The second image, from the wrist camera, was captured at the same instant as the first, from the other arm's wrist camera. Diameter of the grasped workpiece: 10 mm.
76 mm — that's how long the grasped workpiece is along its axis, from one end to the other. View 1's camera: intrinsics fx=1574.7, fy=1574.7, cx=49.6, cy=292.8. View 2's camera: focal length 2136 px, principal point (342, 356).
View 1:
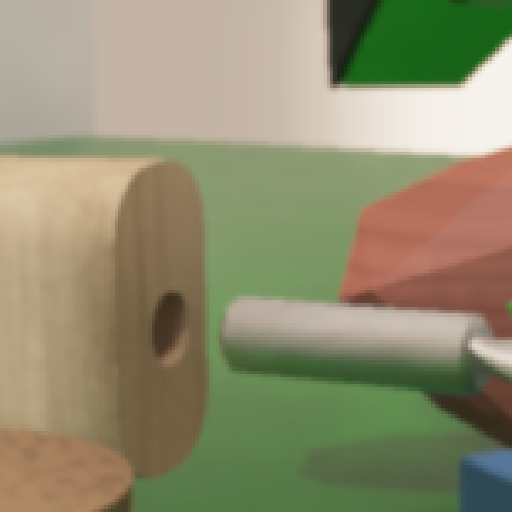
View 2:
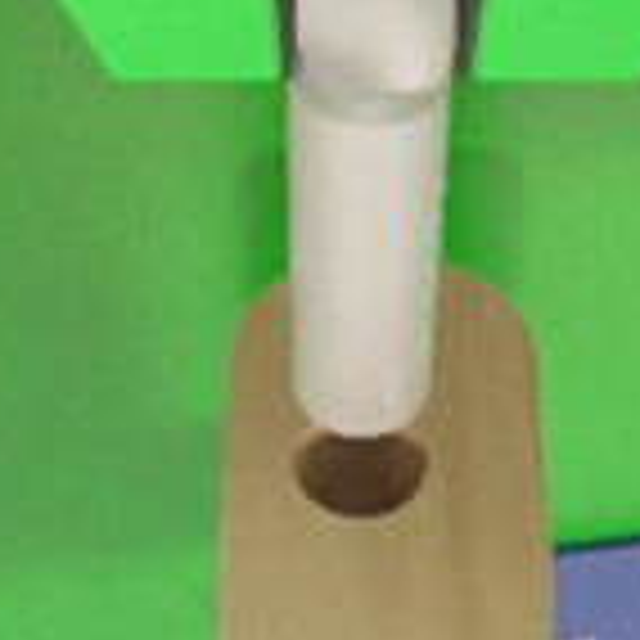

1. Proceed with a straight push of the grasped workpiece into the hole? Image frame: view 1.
Yes. It's lined up and straight, so guide it straight in.
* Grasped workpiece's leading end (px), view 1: (233, 334)
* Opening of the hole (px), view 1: (170, 328)
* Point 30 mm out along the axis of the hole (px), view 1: (375, 346)
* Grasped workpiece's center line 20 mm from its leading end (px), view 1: (372, 346)
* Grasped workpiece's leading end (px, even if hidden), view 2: (361, 387)
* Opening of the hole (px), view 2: (360, 461)
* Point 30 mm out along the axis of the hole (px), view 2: (363, 207)
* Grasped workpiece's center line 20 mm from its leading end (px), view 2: (365, 209)
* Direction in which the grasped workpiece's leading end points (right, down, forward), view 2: [-0.01, 0.60, 0.80]
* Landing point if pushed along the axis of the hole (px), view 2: (360, 461)
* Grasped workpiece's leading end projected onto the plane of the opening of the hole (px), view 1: (170, 328)
